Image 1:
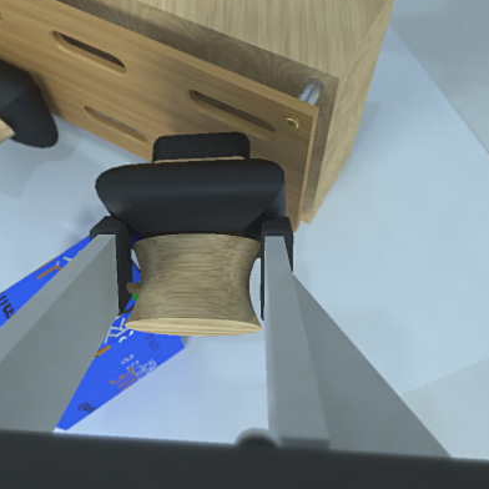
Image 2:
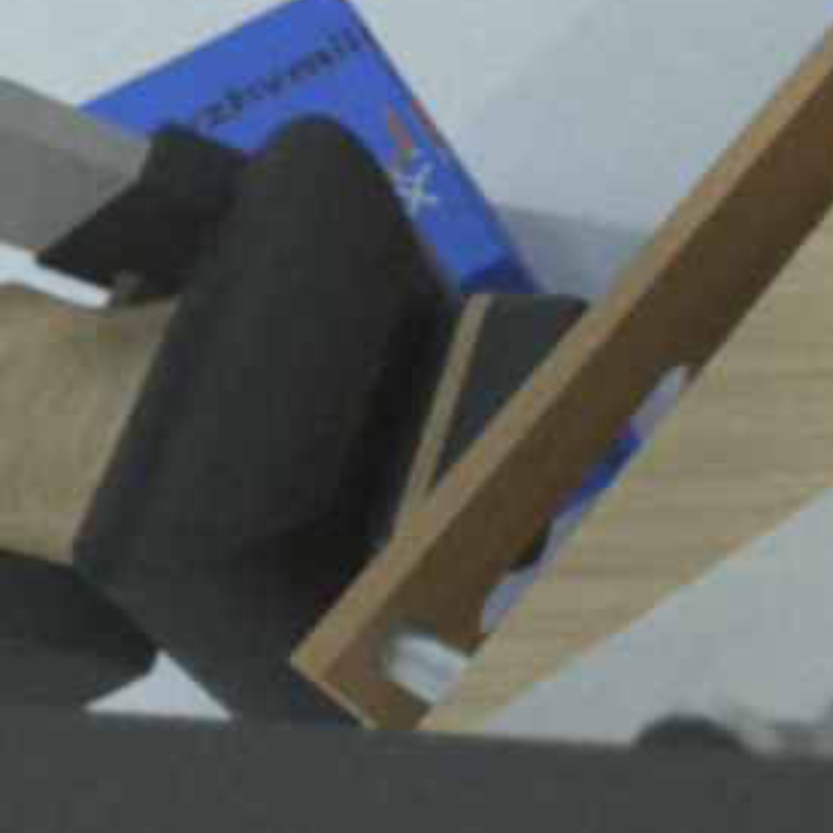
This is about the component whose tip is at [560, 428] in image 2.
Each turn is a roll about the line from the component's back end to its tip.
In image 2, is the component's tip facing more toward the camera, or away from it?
Toward

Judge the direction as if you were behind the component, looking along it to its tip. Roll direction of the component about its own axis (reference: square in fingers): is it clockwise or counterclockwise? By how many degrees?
Counterclockwise, 4°

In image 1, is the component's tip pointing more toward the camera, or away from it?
Away
